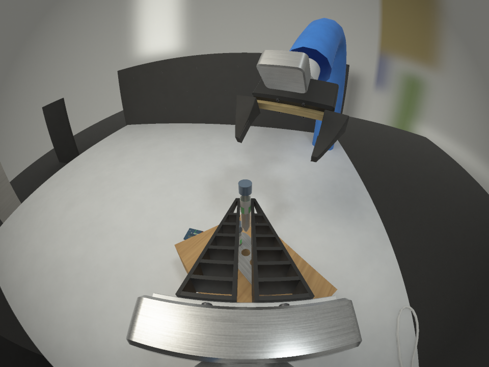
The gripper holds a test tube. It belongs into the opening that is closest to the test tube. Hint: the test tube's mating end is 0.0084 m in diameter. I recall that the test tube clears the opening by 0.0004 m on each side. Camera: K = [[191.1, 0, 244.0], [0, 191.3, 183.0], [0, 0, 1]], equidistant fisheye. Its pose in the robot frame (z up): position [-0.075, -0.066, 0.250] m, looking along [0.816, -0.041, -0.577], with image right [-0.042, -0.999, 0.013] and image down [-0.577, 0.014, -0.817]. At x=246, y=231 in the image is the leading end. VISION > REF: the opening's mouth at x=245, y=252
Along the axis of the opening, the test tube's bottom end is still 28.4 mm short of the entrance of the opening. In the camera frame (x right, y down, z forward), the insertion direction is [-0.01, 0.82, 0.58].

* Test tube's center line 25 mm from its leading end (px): x=245, y=211
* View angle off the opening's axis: 34.1°
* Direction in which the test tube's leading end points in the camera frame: [0.02, 0.81, 0.59]
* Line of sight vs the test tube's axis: 39.8°
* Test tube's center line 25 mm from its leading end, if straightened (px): x=246, y=211
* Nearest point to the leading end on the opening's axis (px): x=246, y=234
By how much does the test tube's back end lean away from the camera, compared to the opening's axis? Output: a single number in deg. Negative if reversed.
-0.7
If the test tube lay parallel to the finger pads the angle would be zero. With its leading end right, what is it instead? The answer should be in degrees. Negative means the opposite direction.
2.5
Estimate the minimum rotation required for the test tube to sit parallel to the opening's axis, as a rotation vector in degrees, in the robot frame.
[2, 1, 0]
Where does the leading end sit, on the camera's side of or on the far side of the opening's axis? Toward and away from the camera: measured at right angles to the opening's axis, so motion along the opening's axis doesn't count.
Far side
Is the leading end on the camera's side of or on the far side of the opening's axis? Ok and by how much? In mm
4.1 mm to the far side
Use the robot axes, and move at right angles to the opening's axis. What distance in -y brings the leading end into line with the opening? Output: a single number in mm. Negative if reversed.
0.1
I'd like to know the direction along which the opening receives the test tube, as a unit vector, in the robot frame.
[0.00, 0.00, -1.00]
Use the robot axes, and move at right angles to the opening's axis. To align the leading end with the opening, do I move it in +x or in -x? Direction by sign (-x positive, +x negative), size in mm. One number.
4.1
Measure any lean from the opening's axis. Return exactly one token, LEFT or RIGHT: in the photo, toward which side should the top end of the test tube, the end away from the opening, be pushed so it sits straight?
RIGHT
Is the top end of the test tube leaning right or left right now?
Left
